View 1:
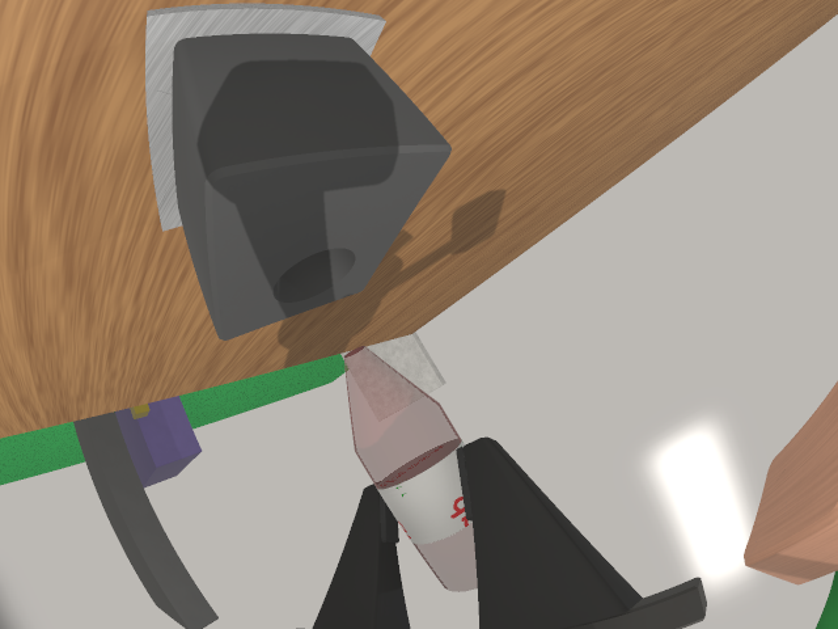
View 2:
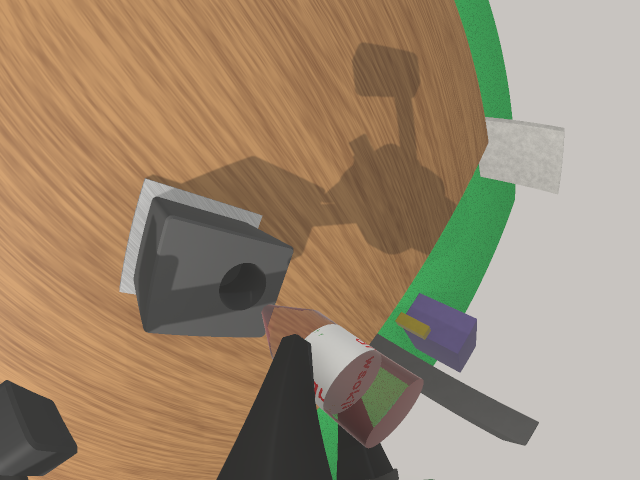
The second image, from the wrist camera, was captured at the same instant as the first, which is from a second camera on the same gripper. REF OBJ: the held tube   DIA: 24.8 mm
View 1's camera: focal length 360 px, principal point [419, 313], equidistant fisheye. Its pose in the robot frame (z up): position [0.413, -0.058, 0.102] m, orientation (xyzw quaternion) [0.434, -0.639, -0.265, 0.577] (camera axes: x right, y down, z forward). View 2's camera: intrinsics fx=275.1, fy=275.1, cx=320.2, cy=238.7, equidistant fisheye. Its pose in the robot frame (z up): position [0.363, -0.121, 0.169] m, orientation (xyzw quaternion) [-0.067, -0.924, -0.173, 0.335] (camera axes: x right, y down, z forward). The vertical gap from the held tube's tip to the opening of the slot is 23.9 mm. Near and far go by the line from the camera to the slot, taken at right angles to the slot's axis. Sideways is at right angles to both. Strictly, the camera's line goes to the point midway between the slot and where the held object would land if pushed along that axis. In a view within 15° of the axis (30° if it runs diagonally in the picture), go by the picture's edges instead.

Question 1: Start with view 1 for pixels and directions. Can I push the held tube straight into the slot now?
Yes. It's lined up and straight, so guide it straight in.
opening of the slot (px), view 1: [315, 277]
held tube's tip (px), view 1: [354, 351]
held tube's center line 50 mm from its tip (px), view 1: [451, 515]
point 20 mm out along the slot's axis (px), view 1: [347, 339]
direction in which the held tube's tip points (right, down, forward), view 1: [-0.50, -0.84, 0.19]
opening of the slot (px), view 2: [243, 287]
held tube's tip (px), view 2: [268, 311]
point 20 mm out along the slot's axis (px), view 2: [263, 306]
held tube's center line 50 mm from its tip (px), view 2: [354, 384]
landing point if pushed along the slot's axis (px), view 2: [243, 287]
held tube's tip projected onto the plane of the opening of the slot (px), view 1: [314, 277]
